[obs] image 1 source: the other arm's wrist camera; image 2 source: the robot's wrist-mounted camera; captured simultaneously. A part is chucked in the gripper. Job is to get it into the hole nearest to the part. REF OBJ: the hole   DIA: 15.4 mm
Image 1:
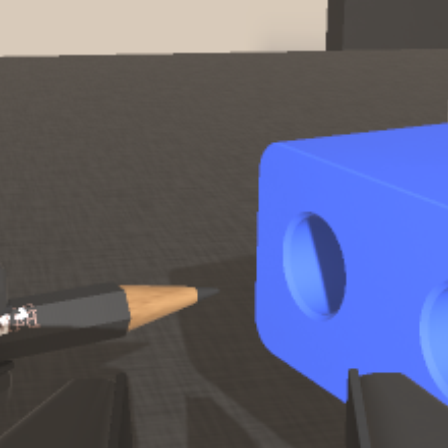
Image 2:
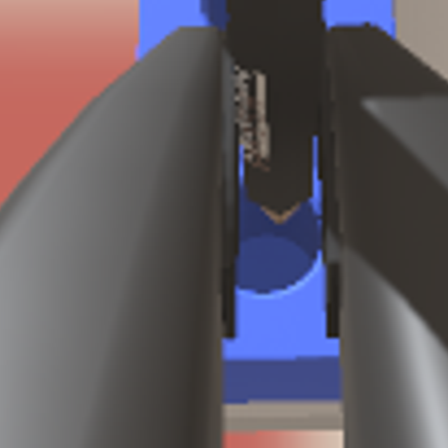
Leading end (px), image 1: (217, 290)
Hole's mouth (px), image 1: (312, 266)
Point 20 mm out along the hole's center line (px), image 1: (198, 287)
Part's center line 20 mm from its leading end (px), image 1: (93, 313)
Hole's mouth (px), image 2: (263, 235)
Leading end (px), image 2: (279, 221)
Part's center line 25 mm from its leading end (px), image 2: (278, 152)
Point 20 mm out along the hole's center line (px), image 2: (260, 189)
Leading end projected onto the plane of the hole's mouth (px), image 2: (280, 253)
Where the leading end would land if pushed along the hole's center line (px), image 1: (303, 274)

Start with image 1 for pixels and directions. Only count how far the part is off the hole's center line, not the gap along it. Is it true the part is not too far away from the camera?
No

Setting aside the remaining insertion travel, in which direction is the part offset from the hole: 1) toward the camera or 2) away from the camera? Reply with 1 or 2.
2

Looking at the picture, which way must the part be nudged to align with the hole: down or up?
Up

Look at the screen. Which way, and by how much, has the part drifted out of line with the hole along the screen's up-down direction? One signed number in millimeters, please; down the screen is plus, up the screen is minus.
+0.9 mm

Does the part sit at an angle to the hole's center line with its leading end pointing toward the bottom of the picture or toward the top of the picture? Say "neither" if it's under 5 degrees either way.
neither

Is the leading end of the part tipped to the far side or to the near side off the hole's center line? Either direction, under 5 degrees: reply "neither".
neither
